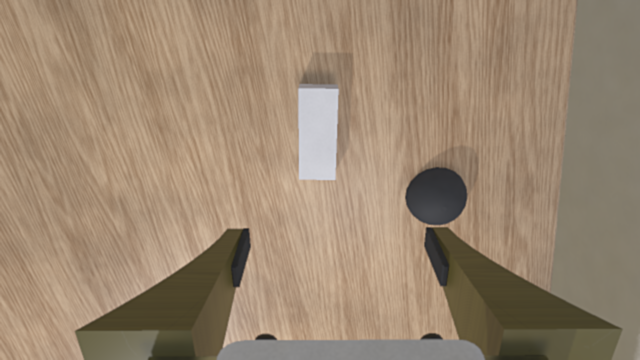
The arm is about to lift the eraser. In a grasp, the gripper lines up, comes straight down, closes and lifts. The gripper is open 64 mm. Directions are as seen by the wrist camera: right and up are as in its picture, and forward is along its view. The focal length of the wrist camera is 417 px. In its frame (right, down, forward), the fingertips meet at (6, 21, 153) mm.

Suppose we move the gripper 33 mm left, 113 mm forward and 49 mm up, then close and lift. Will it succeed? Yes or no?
No

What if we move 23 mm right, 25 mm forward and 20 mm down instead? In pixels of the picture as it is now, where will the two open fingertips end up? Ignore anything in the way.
(313, 276) and (463, 275)

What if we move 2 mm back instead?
(249, 237) and (425, 236)
